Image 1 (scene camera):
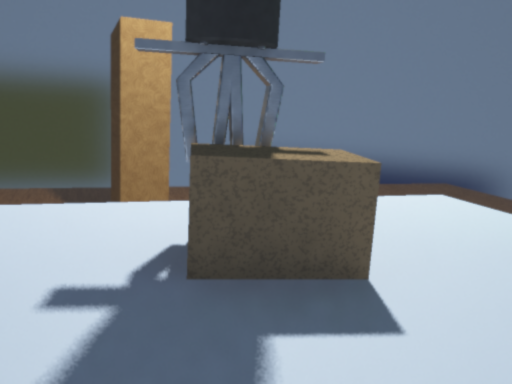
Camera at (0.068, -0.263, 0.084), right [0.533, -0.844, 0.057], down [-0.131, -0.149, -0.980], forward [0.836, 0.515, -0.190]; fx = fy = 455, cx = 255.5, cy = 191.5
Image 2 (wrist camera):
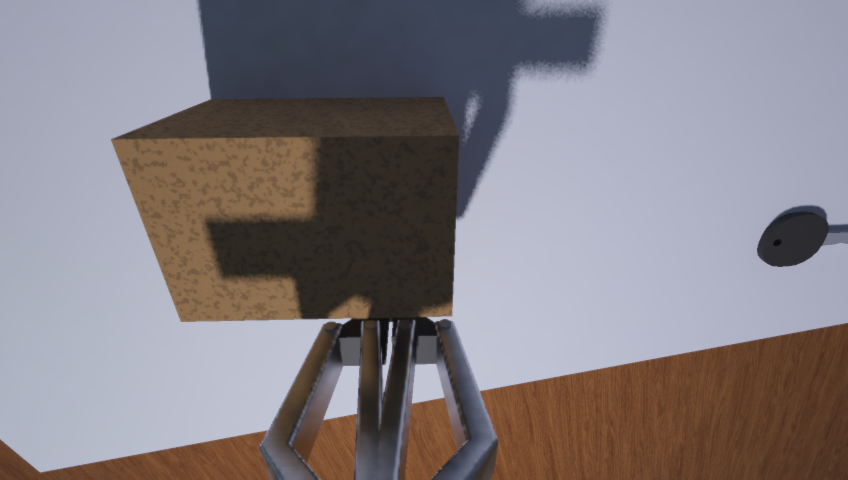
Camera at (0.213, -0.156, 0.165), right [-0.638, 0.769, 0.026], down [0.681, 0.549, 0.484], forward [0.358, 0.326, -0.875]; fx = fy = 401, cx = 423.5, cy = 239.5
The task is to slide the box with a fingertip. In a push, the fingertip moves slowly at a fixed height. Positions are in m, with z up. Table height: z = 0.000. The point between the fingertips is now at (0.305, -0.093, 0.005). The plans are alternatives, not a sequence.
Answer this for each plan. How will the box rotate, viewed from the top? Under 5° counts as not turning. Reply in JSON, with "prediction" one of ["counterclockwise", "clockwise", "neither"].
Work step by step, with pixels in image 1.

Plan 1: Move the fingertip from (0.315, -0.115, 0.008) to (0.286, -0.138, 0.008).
Center of mass: (273, 206)
Path: (260, 222) to (268, 239)
The line of the push goes through the center of mass.
That leaves almost no lever to turn it.
Answer: {"prediction": "neither"}

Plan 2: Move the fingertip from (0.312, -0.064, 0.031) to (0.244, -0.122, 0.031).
Center of mass: (273, 206)
Path: (197, 178) to (199, 207)
Looking along the push, its line passes 0.040 m right of the center of mass.
Pushing on the right turns it counterclockwise.
Answer: {"prediction": "counterclockwise"}

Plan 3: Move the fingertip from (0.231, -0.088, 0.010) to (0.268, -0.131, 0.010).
Center of mass: (273, 206)
Path: (134, 239) to (239, 240)
The line of the push goes through the center of mass.
That leaves almost no lever to turn it.
Answer: {"prediction": "neither"}

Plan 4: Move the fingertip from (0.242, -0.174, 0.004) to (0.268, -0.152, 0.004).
Center of mass: (273, 206)
Path: (285, 284) to (272, 258)
Looking along the push, its line passes 0.001 m left of the center of mass.
That leaves almost no lever to turn it.
Answer: {"prediction": "neither"}

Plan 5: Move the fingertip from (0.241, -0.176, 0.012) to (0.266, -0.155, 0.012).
Center of mass: (273, 206)
Path: (289, 269) to (276, 246)
The line of the push goes through the center of mass.
That leaves almost no lever to turn it.
Answer: {"prediction": "neither"}
